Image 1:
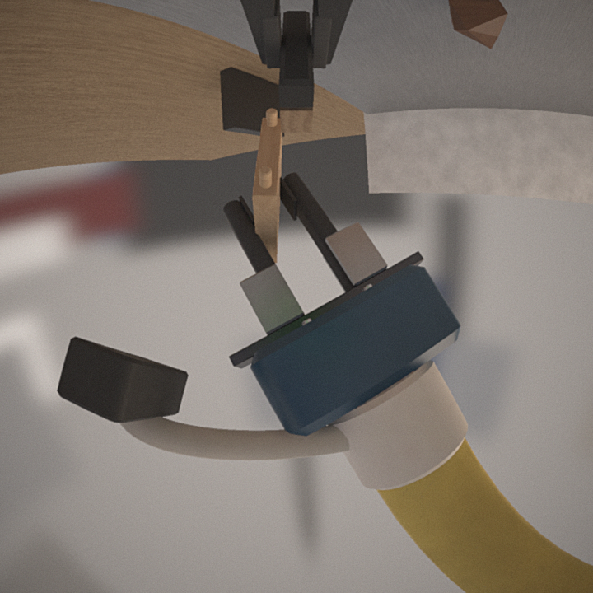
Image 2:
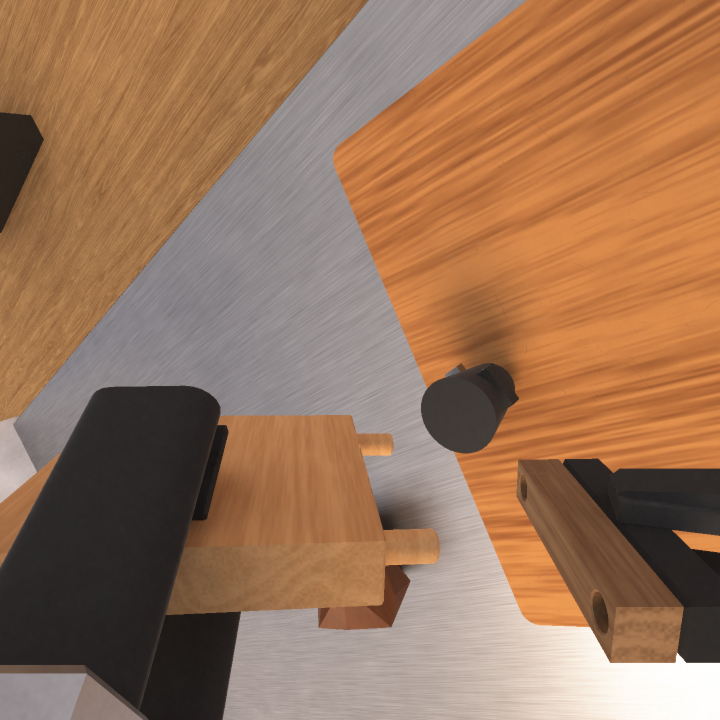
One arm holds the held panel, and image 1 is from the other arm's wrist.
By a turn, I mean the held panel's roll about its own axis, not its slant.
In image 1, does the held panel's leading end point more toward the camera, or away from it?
toward
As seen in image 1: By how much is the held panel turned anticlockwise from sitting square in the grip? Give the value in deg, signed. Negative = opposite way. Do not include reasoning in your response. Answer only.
-30
